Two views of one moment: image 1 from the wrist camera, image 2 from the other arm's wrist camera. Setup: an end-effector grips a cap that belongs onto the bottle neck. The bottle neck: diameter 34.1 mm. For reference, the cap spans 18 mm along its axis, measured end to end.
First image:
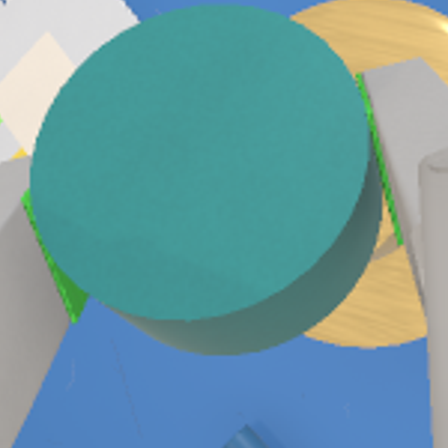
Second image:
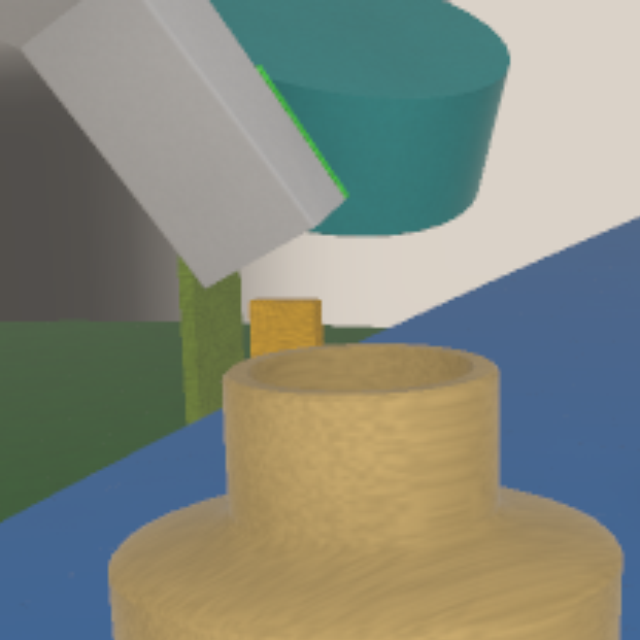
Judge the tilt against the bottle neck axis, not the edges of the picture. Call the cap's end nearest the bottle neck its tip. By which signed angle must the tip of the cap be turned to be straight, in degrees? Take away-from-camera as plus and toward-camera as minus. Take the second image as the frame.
-22°
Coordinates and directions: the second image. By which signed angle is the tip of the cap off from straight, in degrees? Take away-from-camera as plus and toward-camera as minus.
+22°
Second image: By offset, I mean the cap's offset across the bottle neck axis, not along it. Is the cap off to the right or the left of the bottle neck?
It's off to the left.
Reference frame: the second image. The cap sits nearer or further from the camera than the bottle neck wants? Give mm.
Further, 4.7 mm.
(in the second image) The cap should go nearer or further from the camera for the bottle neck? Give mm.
Nearer, 4.7 mm.
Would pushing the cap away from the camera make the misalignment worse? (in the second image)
Yes
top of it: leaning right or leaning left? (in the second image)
right
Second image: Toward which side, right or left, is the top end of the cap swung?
right
